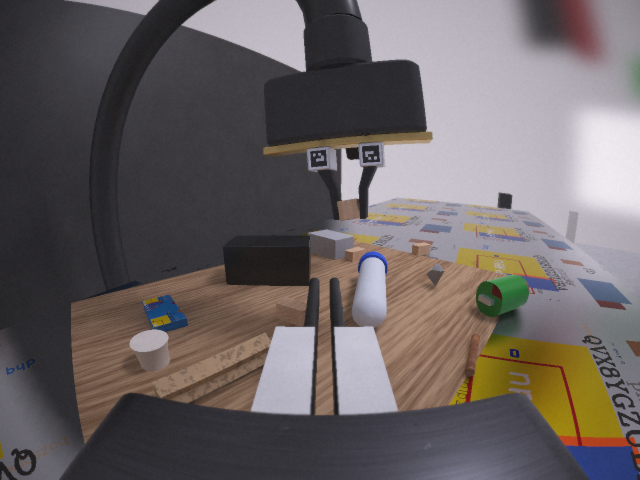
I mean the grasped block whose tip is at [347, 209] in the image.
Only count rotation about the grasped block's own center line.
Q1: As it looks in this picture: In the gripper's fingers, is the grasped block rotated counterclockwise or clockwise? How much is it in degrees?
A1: 6.2 degrees counterclockwise
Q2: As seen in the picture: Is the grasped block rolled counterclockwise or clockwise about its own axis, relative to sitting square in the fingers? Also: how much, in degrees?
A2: 6.2 degrees counterclockwise
